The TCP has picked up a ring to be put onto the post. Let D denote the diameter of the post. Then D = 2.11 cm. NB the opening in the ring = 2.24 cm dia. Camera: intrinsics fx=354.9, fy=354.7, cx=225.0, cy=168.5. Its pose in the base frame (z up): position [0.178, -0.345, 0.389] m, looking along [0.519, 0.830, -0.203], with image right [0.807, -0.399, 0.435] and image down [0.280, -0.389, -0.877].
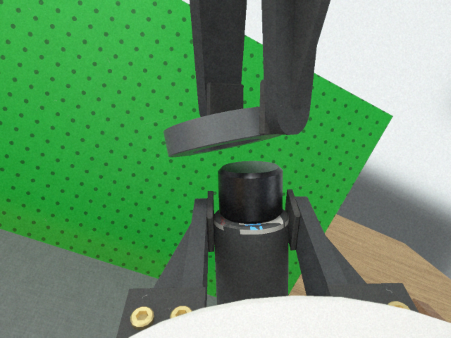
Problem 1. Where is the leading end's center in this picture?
(226, 145)

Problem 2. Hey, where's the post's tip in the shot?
(249, 166)

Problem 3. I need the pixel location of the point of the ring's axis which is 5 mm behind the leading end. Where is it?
(223, 130)

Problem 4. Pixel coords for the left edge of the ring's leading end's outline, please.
(169, 157)

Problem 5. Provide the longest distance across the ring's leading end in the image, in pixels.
119 px

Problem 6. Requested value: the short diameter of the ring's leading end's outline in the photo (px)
7 px

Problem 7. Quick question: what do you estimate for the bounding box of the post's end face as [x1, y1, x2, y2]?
[221, 161, 278, 173]

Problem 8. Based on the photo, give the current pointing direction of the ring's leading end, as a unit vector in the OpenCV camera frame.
[0.20, 0.98, 0.01]

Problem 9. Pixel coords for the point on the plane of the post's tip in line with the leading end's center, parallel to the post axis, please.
(227, 166)

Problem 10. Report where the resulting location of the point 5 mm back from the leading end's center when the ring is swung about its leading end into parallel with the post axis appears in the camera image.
(226, 130)

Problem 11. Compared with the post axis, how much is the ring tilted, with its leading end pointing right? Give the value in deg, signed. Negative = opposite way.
10

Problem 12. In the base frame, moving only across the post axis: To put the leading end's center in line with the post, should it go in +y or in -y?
-y

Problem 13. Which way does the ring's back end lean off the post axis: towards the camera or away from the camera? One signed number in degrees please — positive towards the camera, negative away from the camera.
-12

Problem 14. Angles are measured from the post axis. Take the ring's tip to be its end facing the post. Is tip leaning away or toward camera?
toward

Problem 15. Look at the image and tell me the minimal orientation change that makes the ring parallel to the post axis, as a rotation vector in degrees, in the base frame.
[14, 4, 6]

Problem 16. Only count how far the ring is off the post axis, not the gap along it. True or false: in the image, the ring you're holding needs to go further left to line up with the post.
False

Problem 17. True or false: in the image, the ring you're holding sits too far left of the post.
True

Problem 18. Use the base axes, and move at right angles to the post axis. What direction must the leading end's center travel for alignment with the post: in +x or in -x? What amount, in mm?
+x, 5.3 mm

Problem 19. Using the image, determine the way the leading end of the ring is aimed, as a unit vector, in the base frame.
[0.44, -0.45, -0.78]

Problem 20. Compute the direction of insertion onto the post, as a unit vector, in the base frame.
[0.41, -0.21, -0.89]
